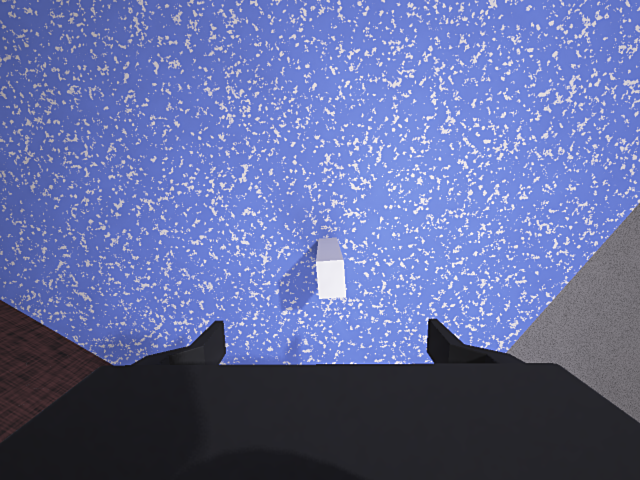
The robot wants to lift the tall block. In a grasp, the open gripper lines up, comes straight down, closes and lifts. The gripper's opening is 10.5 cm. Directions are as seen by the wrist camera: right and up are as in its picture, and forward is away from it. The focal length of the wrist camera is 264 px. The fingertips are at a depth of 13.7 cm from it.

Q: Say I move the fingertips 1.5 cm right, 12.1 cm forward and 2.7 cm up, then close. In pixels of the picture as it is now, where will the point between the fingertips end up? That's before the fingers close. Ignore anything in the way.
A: (338, 263)

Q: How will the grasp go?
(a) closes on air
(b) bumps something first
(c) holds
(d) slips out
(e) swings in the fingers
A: c

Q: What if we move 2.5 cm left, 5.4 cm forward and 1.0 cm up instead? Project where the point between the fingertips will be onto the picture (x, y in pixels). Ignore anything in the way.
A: (289, 294)

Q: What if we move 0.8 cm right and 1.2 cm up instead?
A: (341, 312)

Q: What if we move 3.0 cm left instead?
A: (267, 336)

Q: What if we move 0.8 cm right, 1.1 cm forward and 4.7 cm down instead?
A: (340, 413)

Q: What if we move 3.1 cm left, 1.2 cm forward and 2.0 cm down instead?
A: (270, 363)

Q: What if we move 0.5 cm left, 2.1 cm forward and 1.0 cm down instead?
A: (317, 340)

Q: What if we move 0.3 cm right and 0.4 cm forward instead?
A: (330, 333)

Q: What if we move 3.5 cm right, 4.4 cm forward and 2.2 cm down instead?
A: (374, 344)
